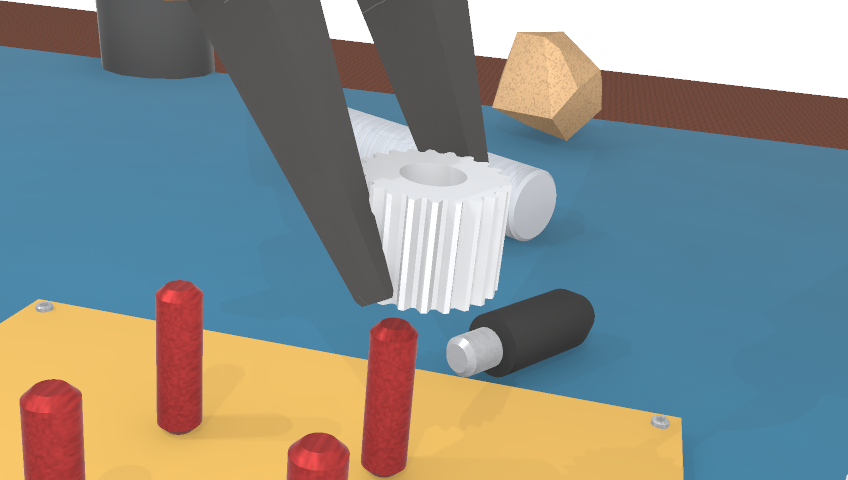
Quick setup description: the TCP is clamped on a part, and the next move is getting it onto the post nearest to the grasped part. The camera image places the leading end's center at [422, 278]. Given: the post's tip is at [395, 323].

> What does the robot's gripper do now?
Swing the part's tail end 3.0° away from the camera, pivoting on its leading end. Move the part 4.8 mm left and 4.2 mm away from the camera. Then slide it straight on.

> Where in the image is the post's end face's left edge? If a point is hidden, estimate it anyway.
[380, 322]

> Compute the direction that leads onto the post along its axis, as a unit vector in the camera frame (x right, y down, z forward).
[-0.08, 0.94, 0.34]

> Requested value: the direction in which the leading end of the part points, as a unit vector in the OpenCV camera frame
[-0.10, 0.92, 0.39]

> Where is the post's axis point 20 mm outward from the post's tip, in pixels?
[402, 234]

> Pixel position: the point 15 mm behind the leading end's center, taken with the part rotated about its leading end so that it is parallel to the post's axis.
[428, 208]

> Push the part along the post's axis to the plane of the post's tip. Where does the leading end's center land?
[417, 334]

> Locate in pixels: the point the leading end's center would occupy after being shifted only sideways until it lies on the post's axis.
[399, 268]
